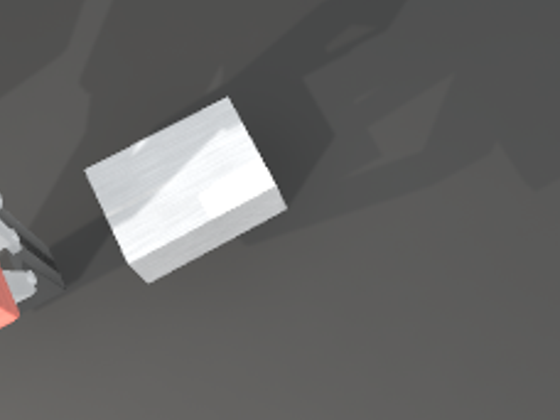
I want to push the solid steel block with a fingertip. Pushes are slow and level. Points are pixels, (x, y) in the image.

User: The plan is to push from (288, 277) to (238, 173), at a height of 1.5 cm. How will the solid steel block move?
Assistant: It slides, and turns counterclockwise by about 30° (seen from above).
